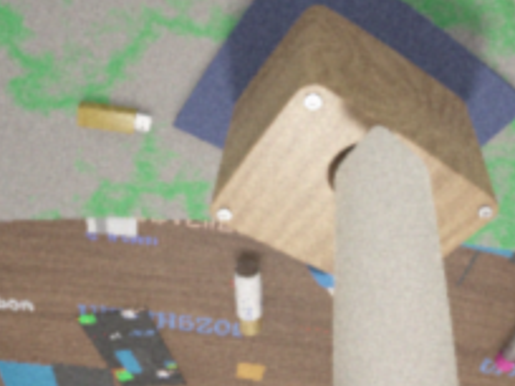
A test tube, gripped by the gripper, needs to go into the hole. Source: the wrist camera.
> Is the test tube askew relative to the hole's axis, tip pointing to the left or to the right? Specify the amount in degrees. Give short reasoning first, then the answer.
Tip at (378, 134)
50 mm back along its center line: (387, 249)
If it were straight, that would be at (390, 244)
The difference has a component of 3.5 px to the left
At about 4.1 px/mm, that's 3.5 / 4.1 = 0.9 mm
Its back end leans asin(0.9 / 50) = 1° that way, so its tip points to the right
Final answer: 1 deg right

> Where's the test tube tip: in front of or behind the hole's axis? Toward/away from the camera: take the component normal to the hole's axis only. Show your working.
Tip at (378, 134), hole at (368, 175)
Gap along the axis ≈ 1.6 mm
Pushed straight in, it lands at (378, 132)
Its miss has a component of 42.0 px toward the viewer
Scale that way ≈ 2.54 px/mm
Offset = 42.0 / 2.54 = 16.5 mm
Final answer: in front

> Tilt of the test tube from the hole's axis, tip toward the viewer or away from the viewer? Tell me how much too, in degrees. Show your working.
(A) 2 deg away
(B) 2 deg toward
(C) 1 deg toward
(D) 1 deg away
Tip at (378, 134)
50 mm back along its center line: (387, 249)
If it were straight, that would be at (390, 244)
The difference has a component of 5.2 px away from the viewer
At about 2.92 px/mm, that's 5.2 / 2.92 = 1.8 mm
Its back end leans asin(1.8 / 50) = 2° that way, so its tip points toward the viewer
Final answer: B

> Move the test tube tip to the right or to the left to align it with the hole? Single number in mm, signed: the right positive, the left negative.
-4.3

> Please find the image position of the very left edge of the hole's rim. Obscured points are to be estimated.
(327, 178)

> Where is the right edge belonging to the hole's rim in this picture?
(410, 172)

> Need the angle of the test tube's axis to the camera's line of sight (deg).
35

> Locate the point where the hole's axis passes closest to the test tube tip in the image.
(368, 177)
